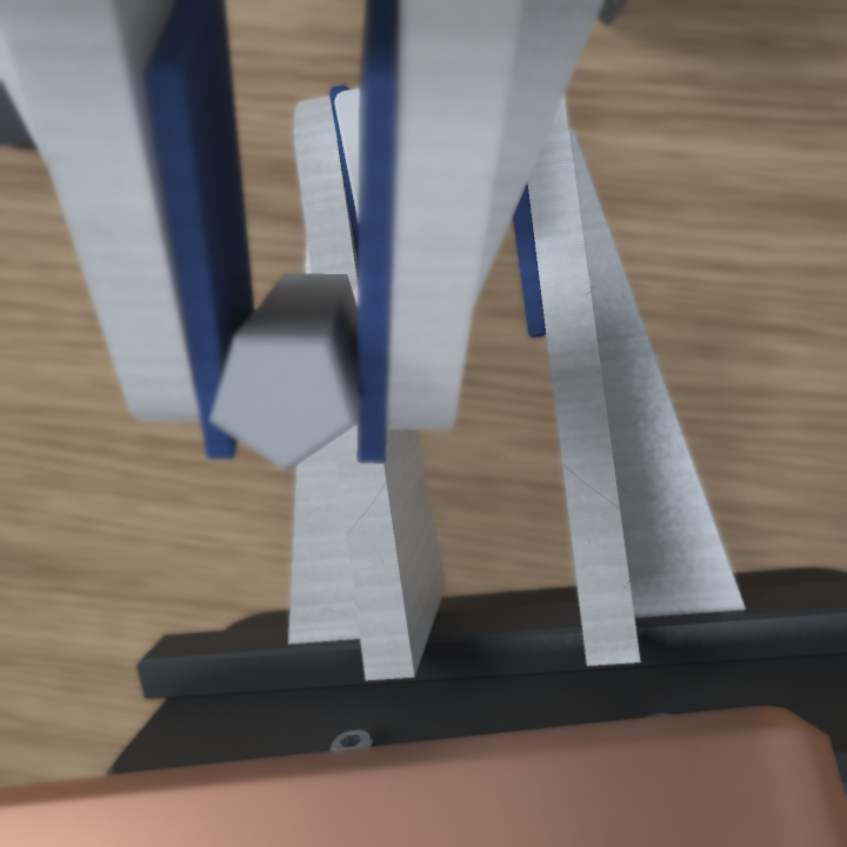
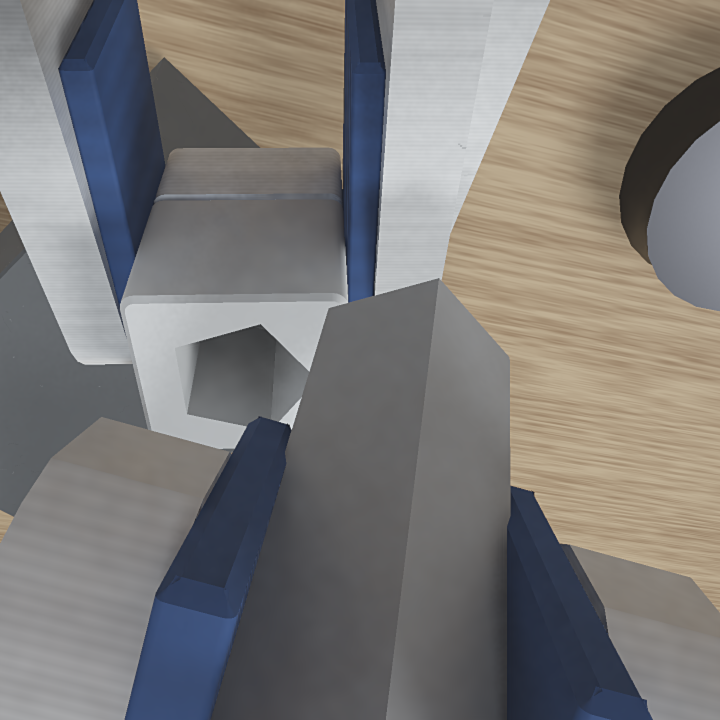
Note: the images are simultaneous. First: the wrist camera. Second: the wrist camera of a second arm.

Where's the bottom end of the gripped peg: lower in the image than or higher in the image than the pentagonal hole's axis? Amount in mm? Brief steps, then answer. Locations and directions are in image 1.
Tip at x=316, y=315, pentagonal hole at x=420, y=156
Gap along the axis ≈ 11.7 mm
Pushed straight in, it lands at x=344, y=293
Its miss has a component of 138.3 px toward the bottom of the picture
Scale that way ≈ 9.9 px/mm
Offset = 138.3 / 9.9 = 14.0 mm
=> lower, 14.0 mm
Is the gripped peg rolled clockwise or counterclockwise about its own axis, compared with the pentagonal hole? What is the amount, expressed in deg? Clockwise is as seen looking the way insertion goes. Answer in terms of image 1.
counterclockwise, 6°
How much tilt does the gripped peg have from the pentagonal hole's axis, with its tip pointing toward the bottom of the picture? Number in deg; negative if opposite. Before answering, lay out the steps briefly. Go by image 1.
Tip at x=316, y=315
20 mm back along its center line: x=297, y=365
If it were straight, that would be at x=247, y=371
The difference has a component of 6.5 px toward the top of the picture
At about 13.27 px/mm, that's 6.5 / 13.27 = 0.5 mm
Its rear end leans asin(0.5 / 20) = 1° that way, so its tip points toward the bottom of the picture
=> 1
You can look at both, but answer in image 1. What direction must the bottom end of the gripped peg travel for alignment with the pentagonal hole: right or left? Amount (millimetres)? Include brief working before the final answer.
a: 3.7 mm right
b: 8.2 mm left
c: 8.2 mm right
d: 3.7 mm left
Tip at x=316, y=315, pentagonal hole at x=420, y=156
Gap along the axis ≈ 11.7 mm
Pushed straight in, it lands at x=344, y=293
Its miss has a component of 78.8 px left
Scale that way ≈ 9.56 px/mm
Offset = 78.8 / 9.56 = 8.2 mm
=> c
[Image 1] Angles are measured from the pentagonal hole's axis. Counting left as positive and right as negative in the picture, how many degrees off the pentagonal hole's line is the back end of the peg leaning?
-11°
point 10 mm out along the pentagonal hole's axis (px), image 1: x=404, y=160
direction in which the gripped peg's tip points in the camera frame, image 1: [-0.05, -0.30, 0.95]
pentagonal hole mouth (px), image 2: x=242, y=381
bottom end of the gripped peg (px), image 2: x=412, y=350
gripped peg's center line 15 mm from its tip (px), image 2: x=374, y=602
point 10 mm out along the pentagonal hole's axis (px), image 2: x=230, y=486
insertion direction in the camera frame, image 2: [-0.05, -0.65, 0.76]
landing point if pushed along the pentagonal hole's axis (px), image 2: x=394, y=233
